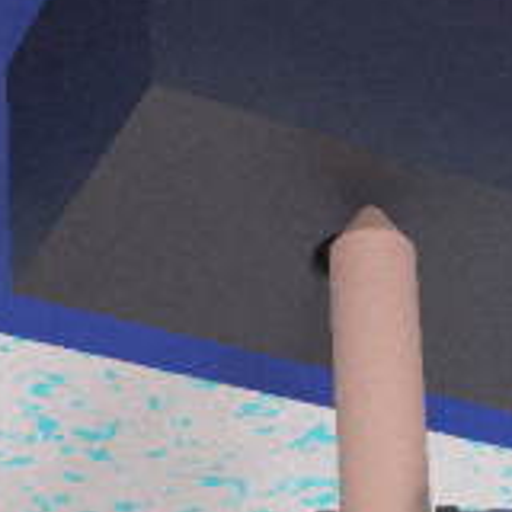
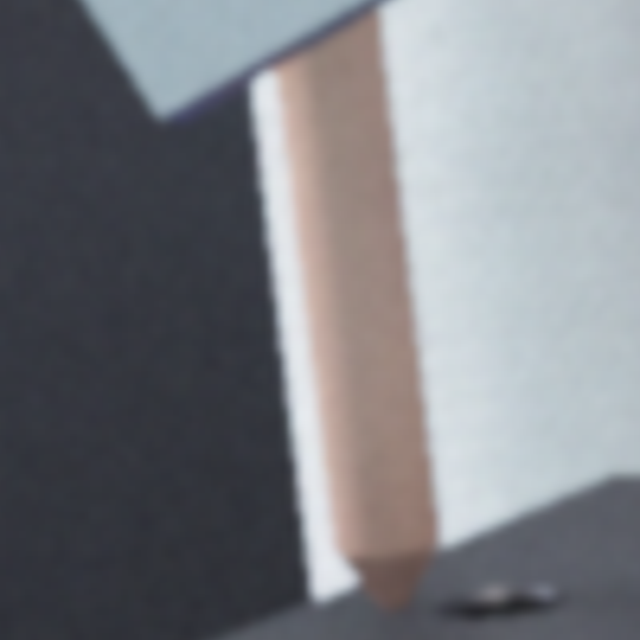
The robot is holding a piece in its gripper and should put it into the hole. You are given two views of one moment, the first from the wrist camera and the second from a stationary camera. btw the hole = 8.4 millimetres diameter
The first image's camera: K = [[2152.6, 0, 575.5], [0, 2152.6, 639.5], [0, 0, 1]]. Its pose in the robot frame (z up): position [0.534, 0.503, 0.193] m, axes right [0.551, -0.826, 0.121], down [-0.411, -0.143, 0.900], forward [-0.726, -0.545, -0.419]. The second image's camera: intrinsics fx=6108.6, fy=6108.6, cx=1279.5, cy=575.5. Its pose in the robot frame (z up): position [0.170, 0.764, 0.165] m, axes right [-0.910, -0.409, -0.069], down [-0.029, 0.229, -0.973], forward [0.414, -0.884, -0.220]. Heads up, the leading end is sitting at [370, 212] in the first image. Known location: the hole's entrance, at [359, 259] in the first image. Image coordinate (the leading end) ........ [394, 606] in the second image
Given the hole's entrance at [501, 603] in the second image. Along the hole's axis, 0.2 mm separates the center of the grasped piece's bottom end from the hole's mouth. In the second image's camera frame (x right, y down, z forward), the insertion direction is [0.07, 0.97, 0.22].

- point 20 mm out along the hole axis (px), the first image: [376, 445]
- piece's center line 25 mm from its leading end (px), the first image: [382, 451]
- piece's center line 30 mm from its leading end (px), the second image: [343, 179]
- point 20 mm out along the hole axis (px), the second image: [473, 317]
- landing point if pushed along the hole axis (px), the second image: [394, 609]
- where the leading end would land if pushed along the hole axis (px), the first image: [369, 210]
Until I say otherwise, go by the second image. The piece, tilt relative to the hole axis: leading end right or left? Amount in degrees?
right, 0.8 degrees
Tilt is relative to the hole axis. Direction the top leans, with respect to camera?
Toward the camera.
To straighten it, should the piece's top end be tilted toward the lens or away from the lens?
Away from the lens, 2.1 degrees.
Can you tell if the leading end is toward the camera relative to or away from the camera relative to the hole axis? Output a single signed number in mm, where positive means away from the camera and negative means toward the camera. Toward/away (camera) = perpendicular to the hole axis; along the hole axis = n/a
1.5
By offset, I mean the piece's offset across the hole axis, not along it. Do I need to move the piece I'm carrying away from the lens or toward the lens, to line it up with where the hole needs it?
I need to move it toward the lens.
